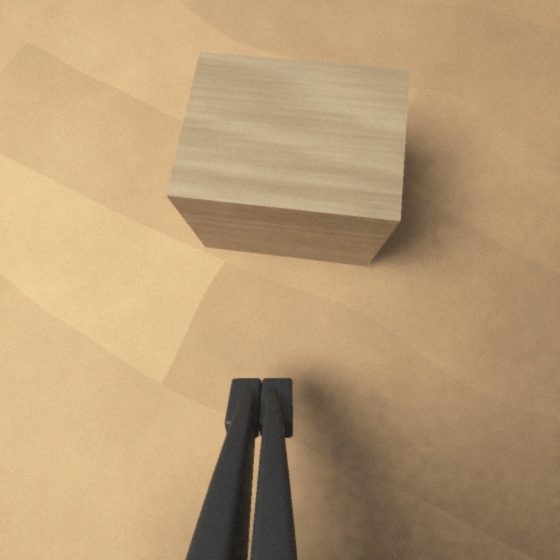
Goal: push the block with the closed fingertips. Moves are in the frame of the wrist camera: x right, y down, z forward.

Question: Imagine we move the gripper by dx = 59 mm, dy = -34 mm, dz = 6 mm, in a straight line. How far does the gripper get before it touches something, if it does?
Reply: All the way

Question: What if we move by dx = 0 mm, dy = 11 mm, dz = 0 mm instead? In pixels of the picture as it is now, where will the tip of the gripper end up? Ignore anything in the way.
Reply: (262, 422)
